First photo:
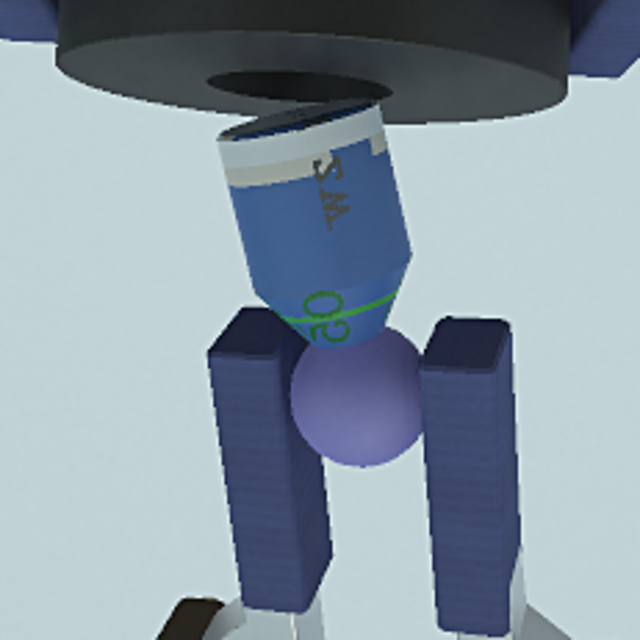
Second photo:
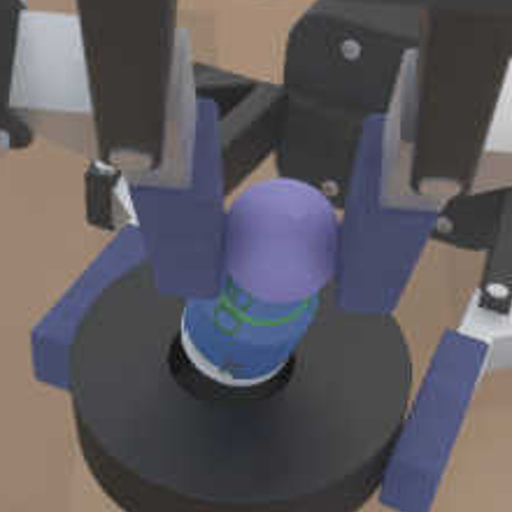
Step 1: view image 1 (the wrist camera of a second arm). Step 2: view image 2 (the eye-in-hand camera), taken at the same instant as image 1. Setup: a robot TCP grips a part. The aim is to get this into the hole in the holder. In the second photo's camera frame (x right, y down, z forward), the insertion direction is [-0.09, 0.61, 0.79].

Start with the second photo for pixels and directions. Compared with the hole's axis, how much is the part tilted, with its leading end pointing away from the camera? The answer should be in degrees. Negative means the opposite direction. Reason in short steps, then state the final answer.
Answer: Leading end at (236, 333)
30 mm back along its center line: (271, 262)
If it were straight, that would be at (241, 208)
The difference has a component of 41.9 px toward the camera
At about 4.26 px/mm, that's 41.9 / 4.26 = 9.8 mm
Its back end leans asin(9.8 / 30) = 19° that way, so its leading end points away from the camera
=> 19
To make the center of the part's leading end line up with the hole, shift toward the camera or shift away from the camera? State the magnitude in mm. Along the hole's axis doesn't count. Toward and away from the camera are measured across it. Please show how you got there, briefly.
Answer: The second photo: leading end at (236, 333), hole at (231, 358)
The first photo: leading end at (296, 116), hole at (300, 88)
Let g be the gap along the axis, d the offset away from the second photo's camera, and s the offset to the right in the second photo
s ≈ 0.7 mm
In the second photo it looks 4.5 mm out along the axis: 0.66 g + 0.75 d = 4.5
In the first photo it looks 3.6 mm out along the axis: 0.99 g - 0.15 d - 0.06 s = 3.6
Solving: g = 4.0 mm, d = 2.4 mm
=> Toward, 2.4 mm
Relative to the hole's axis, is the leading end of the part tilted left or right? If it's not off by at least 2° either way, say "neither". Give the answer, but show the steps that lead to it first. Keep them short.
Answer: Leading end at (236, 333)
30 mm back along its center line: (271, 262)
If it were straight, that would be at (241, 208)
The difference has a component of 31.7 px right
At about 6.26 px/mm, that's 31.7 / 6.26 = 5.1 mm
Its back end leans asin(5.1 / 30) = 10° that way, so its leading end points left
=> Left
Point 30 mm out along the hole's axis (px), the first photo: (286, 324)
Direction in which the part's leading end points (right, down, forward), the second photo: [-0.26, 0.30, 0.92]
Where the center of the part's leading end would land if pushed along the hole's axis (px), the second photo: (236, 348)
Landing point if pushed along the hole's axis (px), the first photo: (298, 84)
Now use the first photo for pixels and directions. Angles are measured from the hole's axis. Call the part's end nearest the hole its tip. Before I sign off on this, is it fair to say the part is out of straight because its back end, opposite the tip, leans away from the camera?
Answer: Yes
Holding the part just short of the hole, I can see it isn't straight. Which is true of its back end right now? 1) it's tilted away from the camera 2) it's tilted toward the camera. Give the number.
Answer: 1
